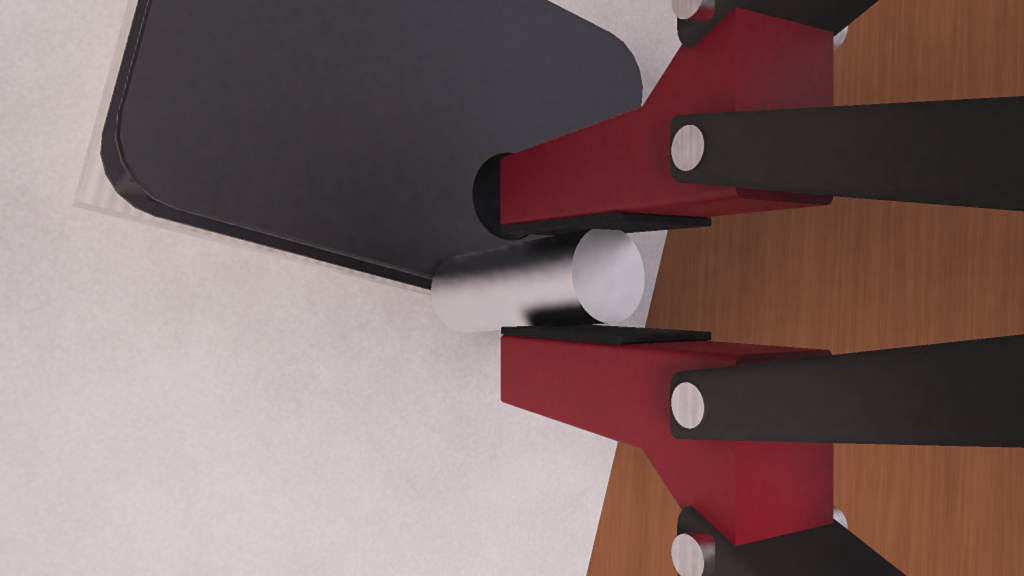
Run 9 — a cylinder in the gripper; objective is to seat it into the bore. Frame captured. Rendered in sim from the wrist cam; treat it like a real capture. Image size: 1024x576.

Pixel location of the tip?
(464, 293)
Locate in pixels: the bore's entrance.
(510, 196)
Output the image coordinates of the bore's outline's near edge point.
(472, 198)
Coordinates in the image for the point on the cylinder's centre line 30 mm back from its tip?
(583, 277)
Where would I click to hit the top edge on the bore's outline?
(506, 152)
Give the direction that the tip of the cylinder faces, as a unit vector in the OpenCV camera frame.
[-0.58, 0.08, 0.81]
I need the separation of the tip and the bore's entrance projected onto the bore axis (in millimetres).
0.8 mm
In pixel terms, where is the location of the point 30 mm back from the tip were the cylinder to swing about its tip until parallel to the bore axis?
(574, 294)
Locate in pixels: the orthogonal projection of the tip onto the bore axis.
(512, 196)
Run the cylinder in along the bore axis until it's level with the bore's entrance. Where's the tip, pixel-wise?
(462, 293)
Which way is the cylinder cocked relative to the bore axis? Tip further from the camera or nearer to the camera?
nearer
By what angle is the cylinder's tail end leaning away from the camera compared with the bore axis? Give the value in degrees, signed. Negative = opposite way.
4
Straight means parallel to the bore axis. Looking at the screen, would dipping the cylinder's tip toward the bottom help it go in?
No
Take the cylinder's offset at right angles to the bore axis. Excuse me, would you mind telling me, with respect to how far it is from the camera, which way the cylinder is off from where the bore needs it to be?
Too near the camera
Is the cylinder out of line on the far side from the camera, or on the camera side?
On the camera side, 11.0 mm.
